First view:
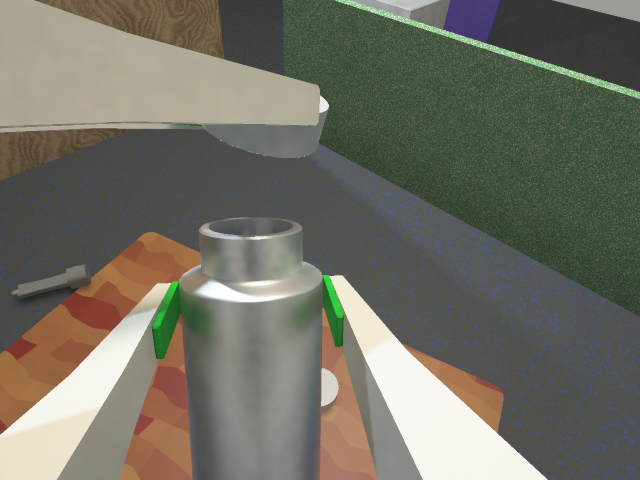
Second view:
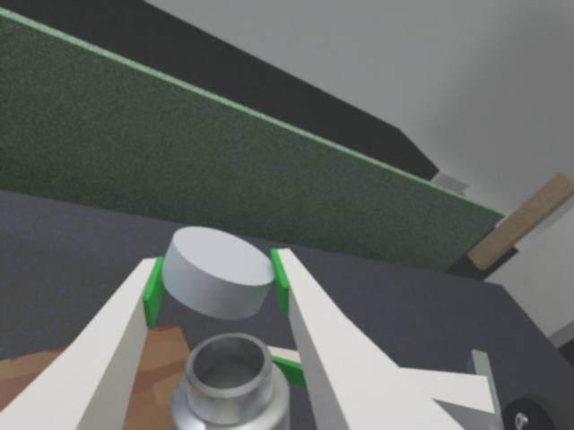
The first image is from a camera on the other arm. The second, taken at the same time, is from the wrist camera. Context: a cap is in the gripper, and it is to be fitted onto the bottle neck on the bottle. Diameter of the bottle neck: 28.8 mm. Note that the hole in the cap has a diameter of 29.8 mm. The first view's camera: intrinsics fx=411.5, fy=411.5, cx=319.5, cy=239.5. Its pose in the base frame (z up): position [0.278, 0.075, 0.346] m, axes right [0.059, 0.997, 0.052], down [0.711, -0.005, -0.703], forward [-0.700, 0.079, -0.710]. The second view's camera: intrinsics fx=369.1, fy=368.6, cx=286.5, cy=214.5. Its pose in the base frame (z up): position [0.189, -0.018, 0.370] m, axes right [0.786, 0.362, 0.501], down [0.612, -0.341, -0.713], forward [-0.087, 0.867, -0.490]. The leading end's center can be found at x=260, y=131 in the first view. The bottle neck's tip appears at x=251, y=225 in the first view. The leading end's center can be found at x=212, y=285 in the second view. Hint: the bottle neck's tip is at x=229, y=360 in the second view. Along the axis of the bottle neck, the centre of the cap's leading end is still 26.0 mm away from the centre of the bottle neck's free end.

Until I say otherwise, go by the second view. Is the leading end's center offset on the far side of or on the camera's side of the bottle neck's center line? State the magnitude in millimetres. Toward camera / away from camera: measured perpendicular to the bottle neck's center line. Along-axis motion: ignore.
Far side, 5.5 mm
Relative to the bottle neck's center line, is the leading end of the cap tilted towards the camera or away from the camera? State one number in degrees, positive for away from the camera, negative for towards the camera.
-0.6
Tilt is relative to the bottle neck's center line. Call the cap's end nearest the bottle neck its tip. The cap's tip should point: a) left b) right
b
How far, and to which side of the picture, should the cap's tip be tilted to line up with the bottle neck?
24.6° to the right
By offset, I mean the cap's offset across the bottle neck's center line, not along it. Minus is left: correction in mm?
3.7 mm
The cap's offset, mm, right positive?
-3.7 mm
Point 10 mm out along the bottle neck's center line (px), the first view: x=250, y=190
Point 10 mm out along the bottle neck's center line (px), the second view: x=227, y=336
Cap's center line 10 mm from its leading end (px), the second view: x=223, y=259
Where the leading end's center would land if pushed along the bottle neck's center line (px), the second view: x=217, y=350
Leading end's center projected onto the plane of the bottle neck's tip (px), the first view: x=262, y=221
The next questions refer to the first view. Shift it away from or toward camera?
Toward
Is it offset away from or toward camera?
Away
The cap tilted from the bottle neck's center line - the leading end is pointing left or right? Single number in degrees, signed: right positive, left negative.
-12.1
